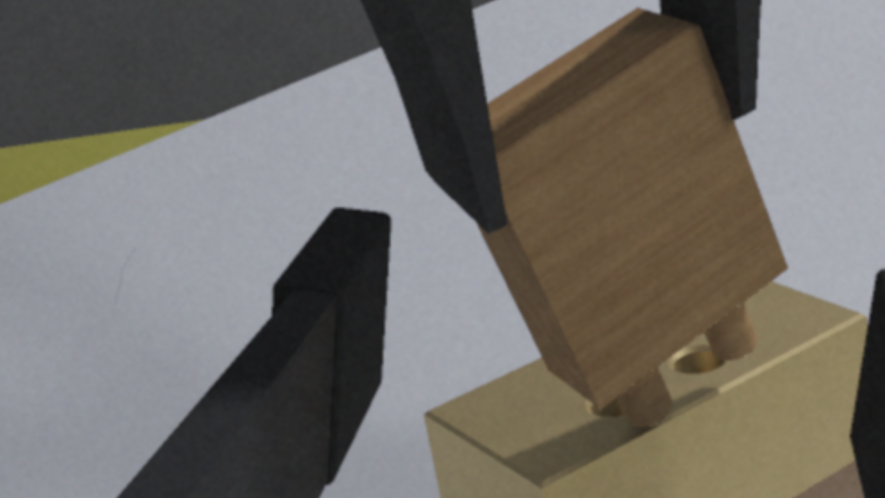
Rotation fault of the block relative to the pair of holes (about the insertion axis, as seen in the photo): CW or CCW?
CW

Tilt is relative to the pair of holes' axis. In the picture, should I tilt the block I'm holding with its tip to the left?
Yes

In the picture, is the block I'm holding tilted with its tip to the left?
No

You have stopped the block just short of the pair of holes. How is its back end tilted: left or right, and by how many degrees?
Left, 13°

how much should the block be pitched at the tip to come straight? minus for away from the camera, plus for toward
+10°

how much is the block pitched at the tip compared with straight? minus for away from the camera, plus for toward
-10°

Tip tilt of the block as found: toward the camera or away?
As found, the tip is tilted 10° away from the camera.

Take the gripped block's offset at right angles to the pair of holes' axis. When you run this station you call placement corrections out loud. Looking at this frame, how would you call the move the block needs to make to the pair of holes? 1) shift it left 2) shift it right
1

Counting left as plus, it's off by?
-5.5 mm

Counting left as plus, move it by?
5.5 mm

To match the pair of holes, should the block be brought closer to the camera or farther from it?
Farther
